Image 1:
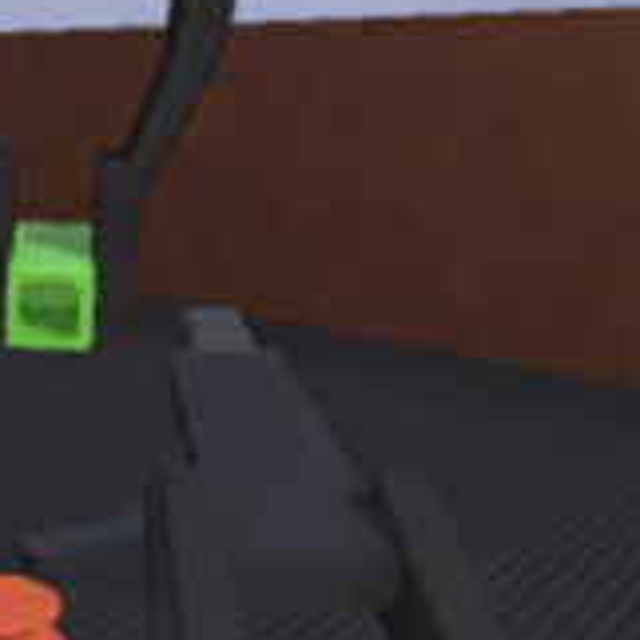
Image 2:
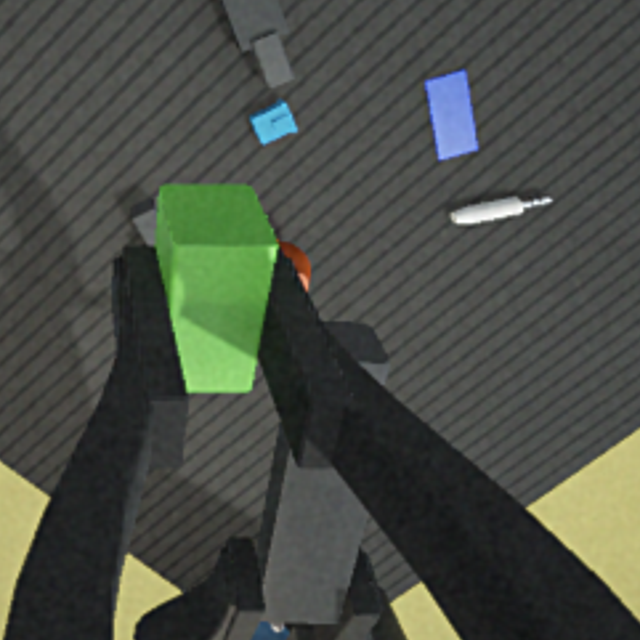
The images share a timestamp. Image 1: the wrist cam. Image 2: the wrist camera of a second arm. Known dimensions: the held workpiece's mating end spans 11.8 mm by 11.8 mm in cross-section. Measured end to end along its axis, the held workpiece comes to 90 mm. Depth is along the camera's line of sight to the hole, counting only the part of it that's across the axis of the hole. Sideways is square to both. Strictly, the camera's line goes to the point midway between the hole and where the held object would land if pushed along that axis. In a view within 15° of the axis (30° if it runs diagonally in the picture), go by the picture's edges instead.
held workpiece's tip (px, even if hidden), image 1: (207, 333)
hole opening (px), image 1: (49, 309)
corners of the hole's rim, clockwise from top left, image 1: (19, 279), (81, 281), (78, 339), (17, 336)
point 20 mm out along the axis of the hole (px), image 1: (46, 346)
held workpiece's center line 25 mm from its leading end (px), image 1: (226, 378)
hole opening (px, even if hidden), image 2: (196, 354)
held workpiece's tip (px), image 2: (353, 341)
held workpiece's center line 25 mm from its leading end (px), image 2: (333, 427)
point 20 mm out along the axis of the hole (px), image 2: (188, 422)
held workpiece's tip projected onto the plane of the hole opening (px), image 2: (353, 340)
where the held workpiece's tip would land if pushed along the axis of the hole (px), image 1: (207, 333)
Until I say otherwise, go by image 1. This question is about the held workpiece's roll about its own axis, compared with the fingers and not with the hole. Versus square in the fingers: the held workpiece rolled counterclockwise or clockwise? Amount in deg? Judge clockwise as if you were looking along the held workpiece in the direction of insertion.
0°
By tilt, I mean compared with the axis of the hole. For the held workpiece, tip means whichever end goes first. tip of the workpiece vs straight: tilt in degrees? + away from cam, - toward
+2°
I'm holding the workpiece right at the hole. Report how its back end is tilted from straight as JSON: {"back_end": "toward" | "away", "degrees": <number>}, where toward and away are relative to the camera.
{"back_end": "toward", "degrees": 2}
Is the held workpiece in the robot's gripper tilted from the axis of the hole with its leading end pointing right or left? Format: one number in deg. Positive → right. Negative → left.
-1
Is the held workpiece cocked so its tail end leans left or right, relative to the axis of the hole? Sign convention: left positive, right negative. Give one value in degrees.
-1
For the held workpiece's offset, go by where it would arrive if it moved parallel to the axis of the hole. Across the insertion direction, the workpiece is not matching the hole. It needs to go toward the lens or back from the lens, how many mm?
Toward the lens, 10.3 mm.
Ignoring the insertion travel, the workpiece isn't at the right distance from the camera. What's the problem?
It's too far from the camera.
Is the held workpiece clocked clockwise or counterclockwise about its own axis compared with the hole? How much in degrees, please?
2° counterclockwise
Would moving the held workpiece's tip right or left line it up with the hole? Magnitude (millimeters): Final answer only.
31.7 mm left
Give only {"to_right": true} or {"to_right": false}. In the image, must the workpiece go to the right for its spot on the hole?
{"to_right": false}
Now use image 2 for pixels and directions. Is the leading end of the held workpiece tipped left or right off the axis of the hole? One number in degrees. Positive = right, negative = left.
-1
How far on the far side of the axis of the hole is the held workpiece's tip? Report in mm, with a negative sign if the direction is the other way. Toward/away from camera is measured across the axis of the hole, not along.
17.3
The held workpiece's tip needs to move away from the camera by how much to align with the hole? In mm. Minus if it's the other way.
-17.3
